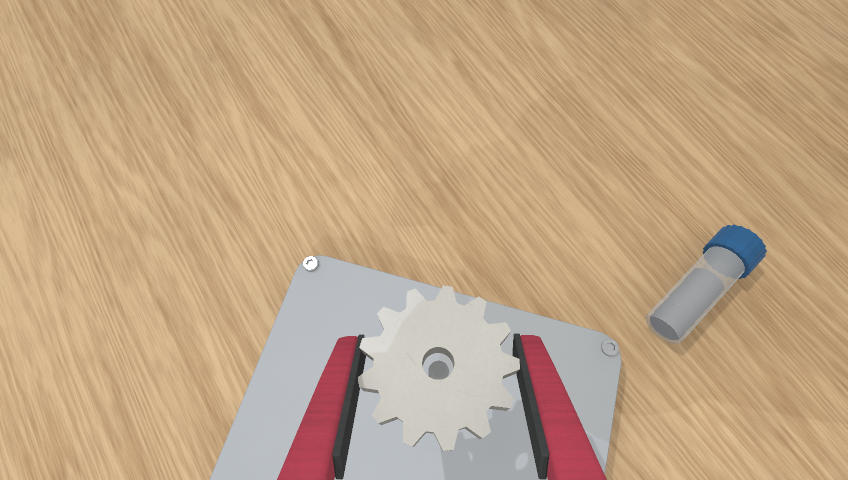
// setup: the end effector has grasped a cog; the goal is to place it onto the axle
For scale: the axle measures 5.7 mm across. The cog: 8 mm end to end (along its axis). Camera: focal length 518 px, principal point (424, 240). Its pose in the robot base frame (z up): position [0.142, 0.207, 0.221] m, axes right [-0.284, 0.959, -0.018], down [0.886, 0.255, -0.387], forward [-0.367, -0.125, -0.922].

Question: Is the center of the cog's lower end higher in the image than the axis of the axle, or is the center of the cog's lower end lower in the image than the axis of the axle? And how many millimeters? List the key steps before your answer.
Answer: Leading end at (438, 368), axle at (438, 370)
Gap along the axis ≈ 10.4 mm
Pushed straight on, it lands at (437, 374)
Its miss has a component of 3.9 px down in the image
Scale that way ≈ 3.74 px/mm
Offset = 3.9 / 3.74 = 1.0 mm
Answer: lower, 1.0 mm
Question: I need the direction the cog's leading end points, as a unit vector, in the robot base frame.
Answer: [0.00, 0.00, -1.00]
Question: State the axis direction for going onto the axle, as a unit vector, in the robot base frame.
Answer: [0.00, 0.00, -1.00]
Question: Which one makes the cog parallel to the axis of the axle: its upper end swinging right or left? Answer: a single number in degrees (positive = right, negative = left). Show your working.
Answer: Leading end at (438, 368)
10 mm back along its center line: (438, 361)
If it were straight, that would be at (438, 361)
The difference has a component of 0.0 px right
At about 4.23 px/mm, that's 0.0 / 4.23 = 0.0 mm
Its upper end leans asin(0.0 / 10) = 0° that way
Answer: 0
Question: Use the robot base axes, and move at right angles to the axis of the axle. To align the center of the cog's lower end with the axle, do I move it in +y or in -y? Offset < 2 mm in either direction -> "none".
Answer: none
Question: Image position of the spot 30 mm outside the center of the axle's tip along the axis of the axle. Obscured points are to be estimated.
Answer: (439, 349)
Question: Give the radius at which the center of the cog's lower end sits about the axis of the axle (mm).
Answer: 1.1 mm
